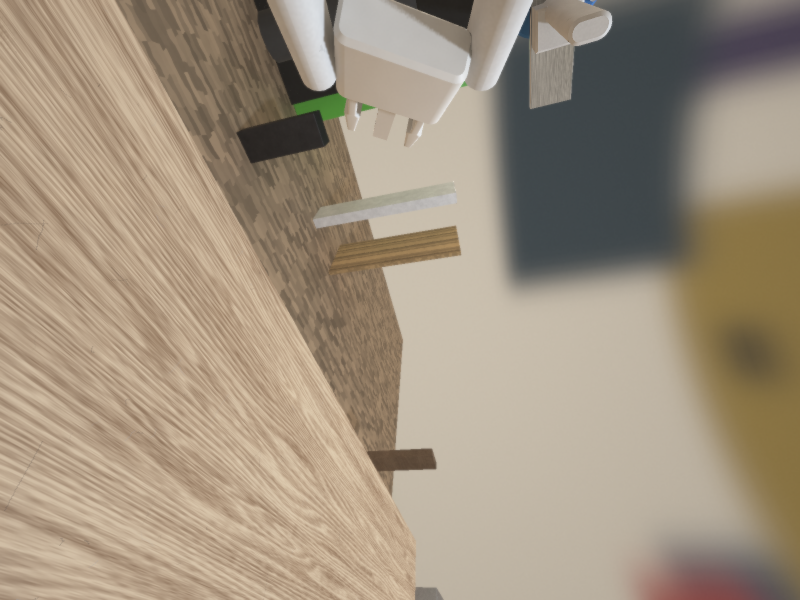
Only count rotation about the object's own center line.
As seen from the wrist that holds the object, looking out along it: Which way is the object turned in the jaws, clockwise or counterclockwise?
Clockwise

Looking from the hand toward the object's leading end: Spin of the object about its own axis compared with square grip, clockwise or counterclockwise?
Clockwise
